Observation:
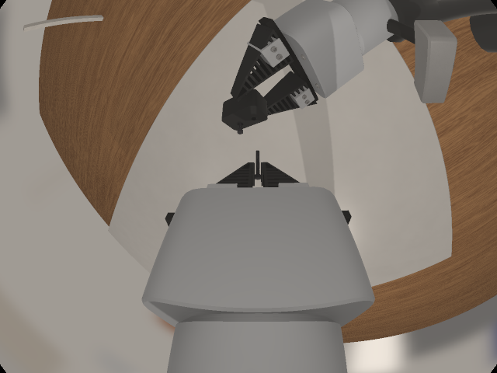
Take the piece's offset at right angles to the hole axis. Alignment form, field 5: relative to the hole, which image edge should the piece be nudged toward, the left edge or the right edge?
Left edge

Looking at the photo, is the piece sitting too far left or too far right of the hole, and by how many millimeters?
Too far right, 3 mm

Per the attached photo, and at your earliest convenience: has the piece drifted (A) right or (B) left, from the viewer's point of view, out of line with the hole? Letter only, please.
A

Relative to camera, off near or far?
Far
